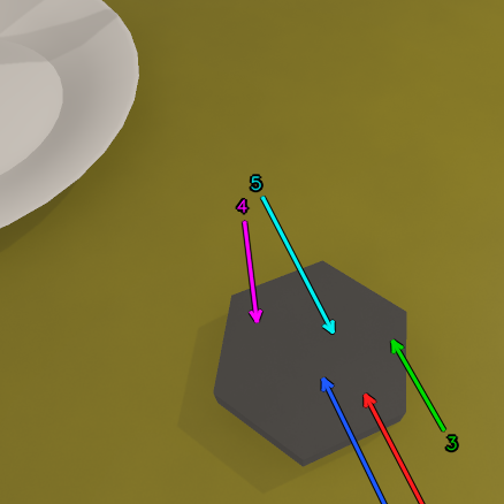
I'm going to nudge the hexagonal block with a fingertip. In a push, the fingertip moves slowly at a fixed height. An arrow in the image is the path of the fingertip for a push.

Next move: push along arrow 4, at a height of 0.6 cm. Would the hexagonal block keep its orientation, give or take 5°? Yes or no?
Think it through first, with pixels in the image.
The push goes from [244, 222] to [256, 320].
In the image, it goes mostly down.
The center of mass is at [313, 356].
The push's line passes left of the center of mass.
Pushing down, left of the center of mass, turns it counterclockwise.
Answer: No
